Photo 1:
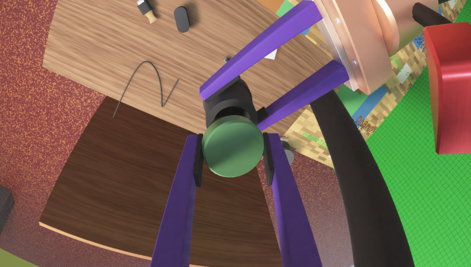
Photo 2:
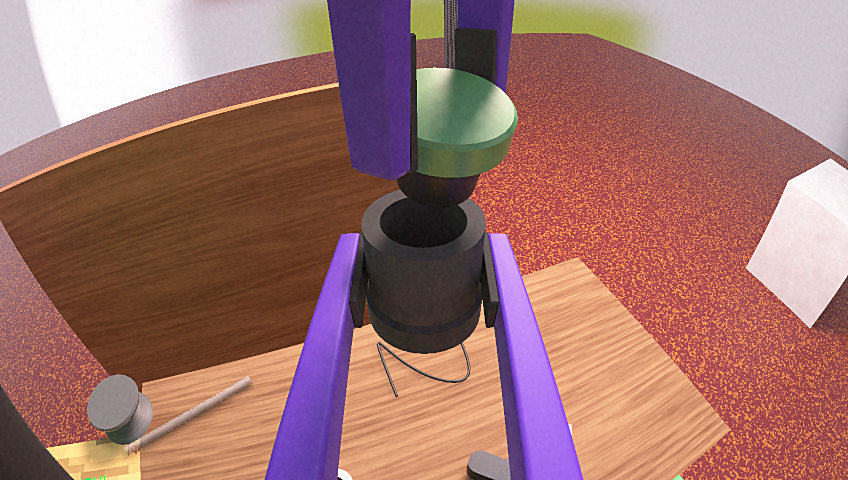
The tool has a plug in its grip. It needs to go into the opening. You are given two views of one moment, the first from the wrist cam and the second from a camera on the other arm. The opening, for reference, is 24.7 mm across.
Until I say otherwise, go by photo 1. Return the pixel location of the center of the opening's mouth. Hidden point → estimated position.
(232, 122)

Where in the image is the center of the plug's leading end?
(224, 132)

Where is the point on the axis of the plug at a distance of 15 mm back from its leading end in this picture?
(230, 142)

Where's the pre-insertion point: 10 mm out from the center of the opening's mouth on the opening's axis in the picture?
(234, 131)

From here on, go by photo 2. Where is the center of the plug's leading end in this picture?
(436, 178)

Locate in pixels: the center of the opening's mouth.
(423, 219)

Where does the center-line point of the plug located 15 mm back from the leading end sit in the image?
(442, 135)

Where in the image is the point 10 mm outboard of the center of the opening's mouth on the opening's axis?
(423, 189)

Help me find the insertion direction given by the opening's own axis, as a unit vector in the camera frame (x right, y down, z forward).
[0.01, 0.78, 0.63]

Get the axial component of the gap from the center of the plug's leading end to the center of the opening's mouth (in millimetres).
10.5 mm

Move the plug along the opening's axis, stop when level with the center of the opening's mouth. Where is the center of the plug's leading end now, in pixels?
(435, 209)

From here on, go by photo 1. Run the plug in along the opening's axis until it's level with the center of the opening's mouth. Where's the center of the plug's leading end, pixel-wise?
(223, 123)

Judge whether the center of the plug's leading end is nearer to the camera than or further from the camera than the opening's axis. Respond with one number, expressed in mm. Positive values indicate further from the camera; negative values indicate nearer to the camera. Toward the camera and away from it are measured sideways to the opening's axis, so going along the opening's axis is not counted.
-0.9

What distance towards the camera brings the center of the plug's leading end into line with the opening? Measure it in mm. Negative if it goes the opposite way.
-0.9

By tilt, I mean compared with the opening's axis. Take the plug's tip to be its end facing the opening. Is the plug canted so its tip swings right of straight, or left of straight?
Left

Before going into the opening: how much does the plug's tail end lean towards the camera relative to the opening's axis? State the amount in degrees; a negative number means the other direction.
11.2

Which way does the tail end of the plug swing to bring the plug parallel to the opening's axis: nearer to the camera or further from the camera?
further

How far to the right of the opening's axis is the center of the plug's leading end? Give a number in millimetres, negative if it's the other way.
-6.1

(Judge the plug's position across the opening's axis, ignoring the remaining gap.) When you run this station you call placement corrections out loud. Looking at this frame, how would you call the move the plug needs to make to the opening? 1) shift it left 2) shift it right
2
